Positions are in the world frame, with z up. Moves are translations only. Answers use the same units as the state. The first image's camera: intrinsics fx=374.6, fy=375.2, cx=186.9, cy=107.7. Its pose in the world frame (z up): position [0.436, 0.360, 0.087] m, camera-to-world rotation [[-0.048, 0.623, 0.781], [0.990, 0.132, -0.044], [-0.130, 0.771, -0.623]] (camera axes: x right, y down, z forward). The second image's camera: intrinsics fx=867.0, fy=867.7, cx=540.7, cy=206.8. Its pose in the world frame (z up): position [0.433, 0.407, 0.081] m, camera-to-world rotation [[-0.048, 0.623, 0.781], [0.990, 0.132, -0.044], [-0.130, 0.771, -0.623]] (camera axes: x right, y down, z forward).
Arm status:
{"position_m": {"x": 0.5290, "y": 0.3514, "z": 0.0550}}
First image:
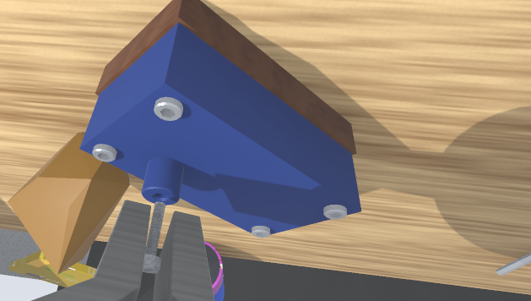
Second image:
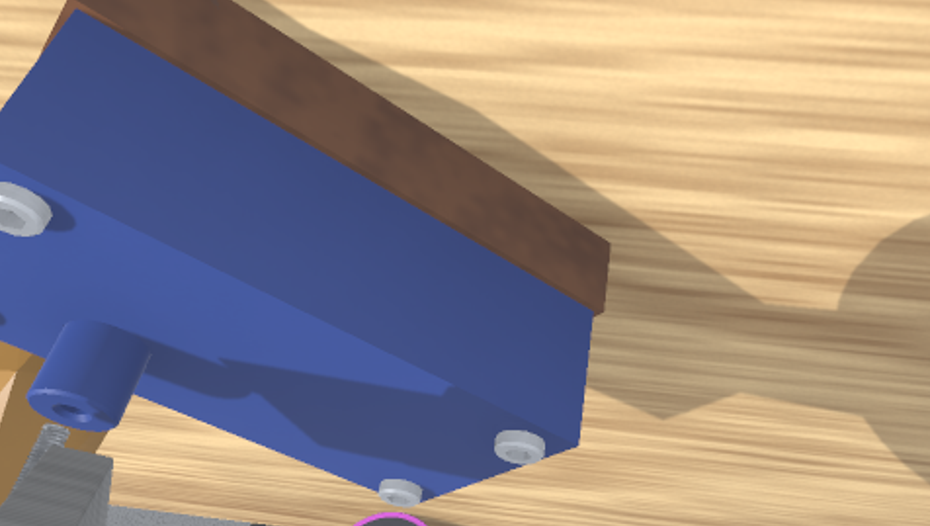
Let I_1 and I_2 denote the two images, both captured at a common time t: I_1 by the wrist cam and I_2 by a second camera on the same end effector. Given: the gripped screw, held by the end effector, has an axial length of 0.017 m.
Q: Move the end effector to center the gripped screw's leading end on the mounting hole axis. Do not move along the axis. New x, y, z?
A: {"x": 0.5312, "y": 0.3508, "z": 0.0550}
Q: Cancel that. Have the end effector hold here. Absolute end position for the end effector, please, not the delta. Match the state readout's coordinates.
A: {"x": 0.5290, "y": 0.3514, "z": 0.0550}
